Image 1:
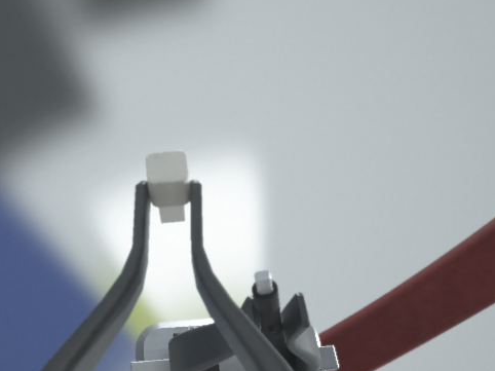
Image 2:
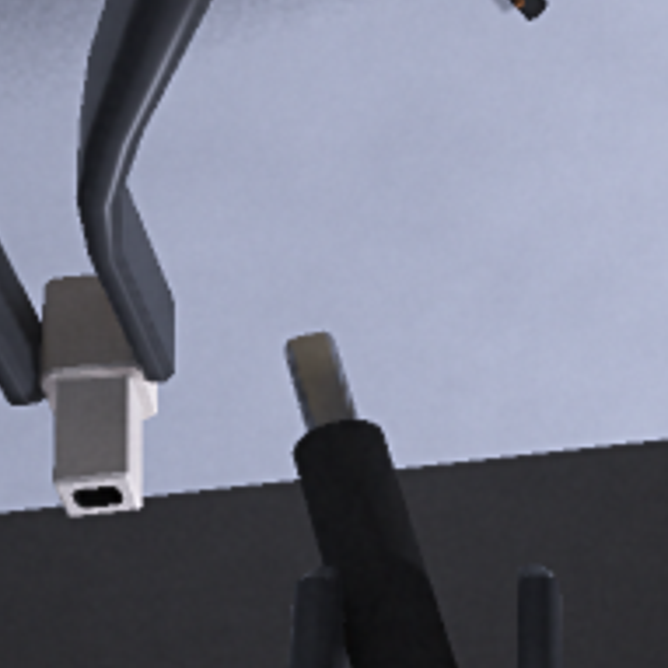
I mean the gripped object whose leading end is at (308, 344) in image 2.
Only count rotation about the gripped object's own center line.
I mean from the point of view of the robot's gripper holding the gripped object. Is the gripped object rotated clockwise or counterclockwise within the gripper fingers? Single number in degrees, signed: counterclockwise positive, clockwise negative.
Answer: 0.0

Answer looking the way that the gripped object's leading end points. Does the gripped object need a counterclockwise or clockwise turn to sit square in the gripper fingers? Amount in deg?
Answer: 0.0 degrees
